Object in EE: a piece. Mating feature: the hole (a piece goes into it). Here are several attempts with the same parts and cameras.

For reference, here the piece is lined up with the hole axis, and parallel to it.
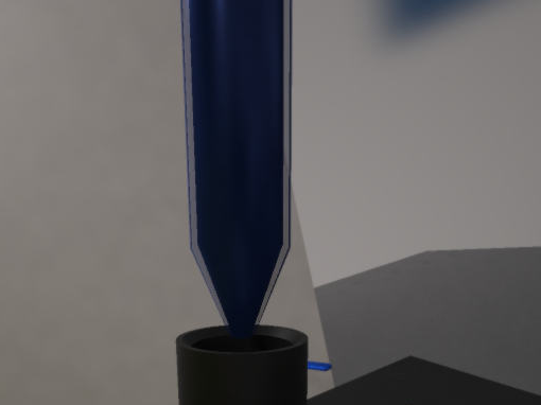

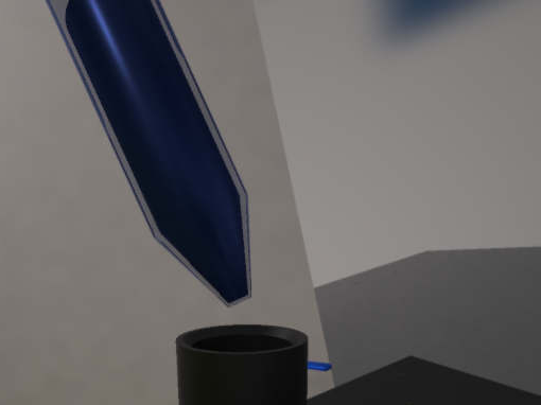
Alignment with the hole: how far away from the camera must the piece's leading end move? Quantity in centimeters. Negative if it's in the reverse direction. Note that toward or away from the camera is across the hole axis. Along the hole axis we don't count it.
0.4
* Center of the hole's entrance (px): [241, 336]
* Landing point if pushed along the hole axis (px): [240, 341]

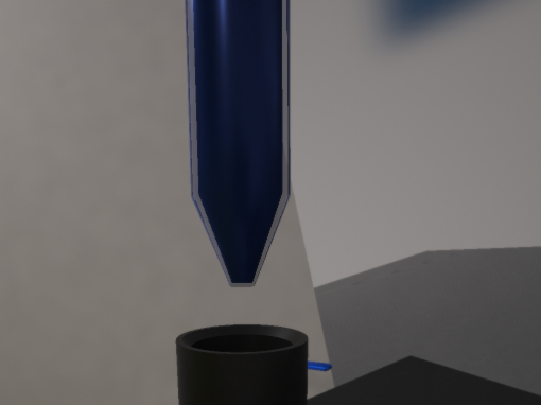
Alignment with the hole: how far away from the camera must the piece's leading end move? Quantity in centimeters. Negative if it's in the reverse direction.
-0.2
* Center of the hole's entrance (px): [241, 336]
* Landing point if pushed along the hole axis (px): [243, 334]

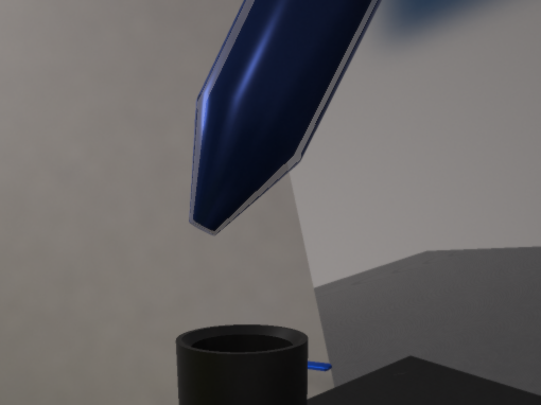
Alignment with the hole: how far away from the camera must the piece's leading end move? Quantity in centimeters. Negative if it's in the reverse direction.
0.9
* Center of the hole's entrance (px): [241, 336]
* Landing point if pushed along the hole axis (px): [206, 348]

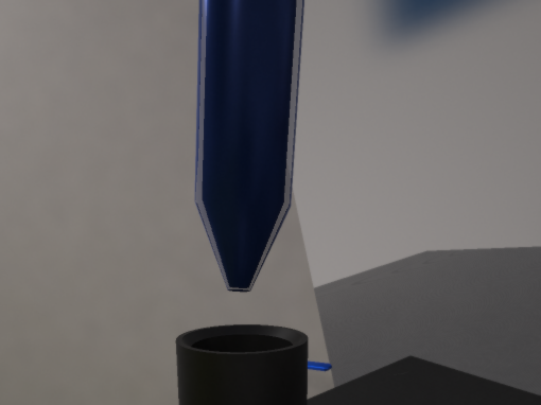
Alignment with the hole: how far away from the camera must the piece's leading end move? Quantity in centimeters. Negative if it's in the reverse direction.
-0.5
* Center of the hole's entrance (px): [241, 336]
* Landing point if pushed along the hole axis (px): [239, 331]
